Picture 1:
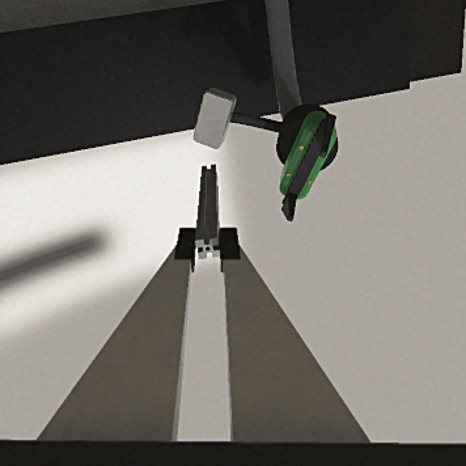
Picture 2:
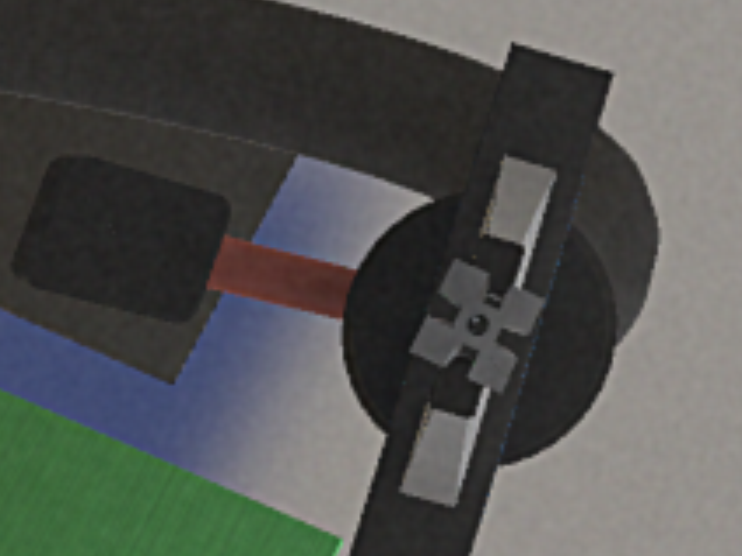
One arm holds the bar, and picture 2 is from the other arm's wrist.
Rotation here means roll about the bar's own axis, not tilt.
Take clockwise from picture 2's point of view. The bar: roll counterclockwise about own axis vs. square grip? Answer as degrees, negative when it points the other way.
-9
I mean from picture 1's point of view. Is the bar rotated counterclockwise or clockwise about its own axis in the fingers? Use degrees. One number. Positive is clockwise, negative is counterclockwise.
-9
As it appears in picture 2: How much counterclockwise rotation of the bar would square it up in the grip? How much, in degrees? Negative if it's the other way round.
9
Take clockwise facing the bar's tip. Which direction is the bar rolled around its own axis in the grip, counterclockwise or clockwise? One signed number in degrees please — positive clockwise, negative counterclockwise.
9
